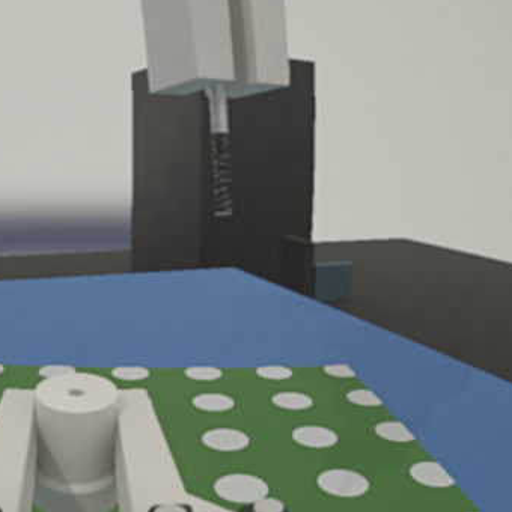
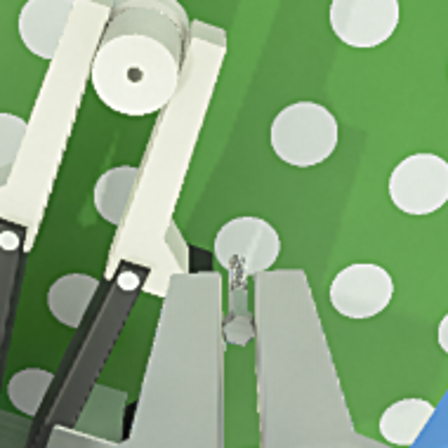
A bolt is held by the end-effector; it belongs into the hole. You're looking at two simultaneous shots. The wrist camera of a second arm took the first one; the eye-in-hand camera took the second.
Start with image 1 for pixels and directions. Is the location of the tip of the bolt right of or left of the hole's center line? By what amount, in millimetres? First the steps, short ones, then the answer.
Tip at (223, 214), hole at (76, 391)
Gap along the axis ≈ 40.8 mm
Pushed straight in, it lands at (205, 414)
Its miss has a component of 130.0 px right
Scale that way ≈ 4.86 px/mm
Offset = 130.0 / 4.86 = 26.7 mm
Answer: right, 26.7 mm
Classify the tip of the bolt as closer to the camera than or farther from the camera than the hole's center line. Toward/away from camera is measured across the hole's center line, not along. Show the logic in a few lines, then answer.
Image 1: tip at (223, 214), hole at (76, 391)
Image 2: tip at (237, 262), hole at (134, 75)
Let g be the gap along the axis, d the offset away from image 1's camera, and s the offset to the right in image 1
s ≈ 26.8 mm
In image 1 it looks 31.1 mm out along the axis: 0.88 g + 0.47 d - 0.06 s = 31.1
In image 2 it looks 26.8 mm out along the axis: 0.38 g - 0.91 d + 0.19 s = 26.8
Solving: g = 40.8 mm, d = -6.8 mm
Answer: closer
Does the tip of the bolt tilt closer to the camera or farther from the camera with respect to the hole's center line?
closer
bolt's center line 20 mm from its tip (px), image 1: (218, 102)
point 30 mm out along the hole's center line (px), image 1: (78, 255)
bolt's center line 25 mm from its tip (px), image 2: (238, 325)
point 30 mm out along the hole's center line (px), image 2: (118, 138)
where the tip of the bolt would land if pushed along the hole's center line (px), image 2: (236, 156)
